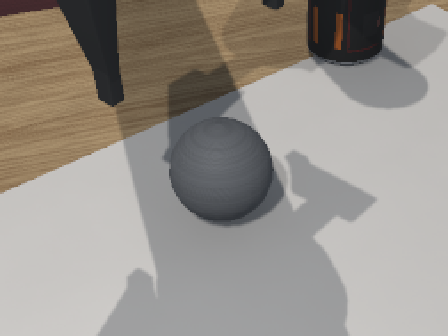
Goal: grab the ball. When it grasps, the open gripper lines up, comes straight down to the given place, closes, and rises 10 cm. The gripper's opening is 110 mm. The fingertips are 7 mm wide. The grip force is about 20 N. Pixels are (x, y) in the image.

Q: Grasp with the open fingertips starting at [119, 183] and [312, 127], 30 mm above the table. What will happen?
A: It's held firmly, and lifts cleanly.
